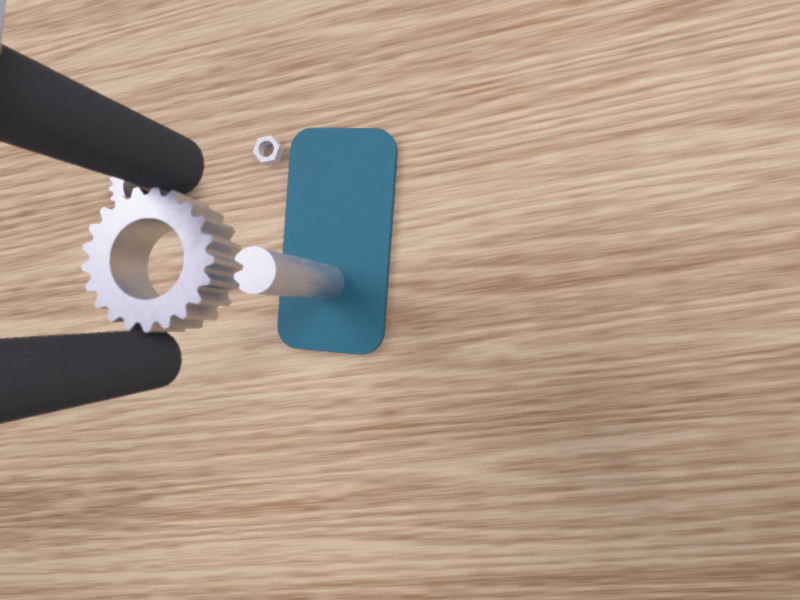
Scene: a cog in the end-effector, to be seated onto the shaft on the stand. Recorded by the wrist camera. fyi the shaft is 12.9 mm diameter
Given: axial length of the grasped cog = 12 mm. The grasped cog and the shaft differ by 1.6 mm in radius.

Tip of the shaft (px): (253, 270)
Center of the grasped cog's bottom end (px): (181, 265)
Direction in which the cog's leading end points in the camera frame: [0.18, 0.05, 0.98]
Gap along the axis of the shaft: 35.0 mm
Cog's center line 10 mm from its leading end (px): (153, 260)
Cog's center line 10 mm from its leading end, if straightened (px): (152, 261)
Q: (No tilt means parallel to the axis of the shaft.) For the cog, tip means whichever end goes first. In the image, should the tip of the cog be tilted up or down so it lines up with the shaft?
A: up
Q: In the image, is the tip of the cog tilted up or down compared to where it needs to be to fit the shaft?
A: down
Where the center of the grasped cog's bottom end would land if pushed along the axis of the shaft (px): (254, 276)
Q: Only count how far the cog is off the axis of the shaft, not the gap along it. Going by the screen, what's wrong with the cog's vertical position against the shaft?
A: It's low
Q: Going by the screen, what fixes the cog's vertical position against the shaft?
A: Bring it higher
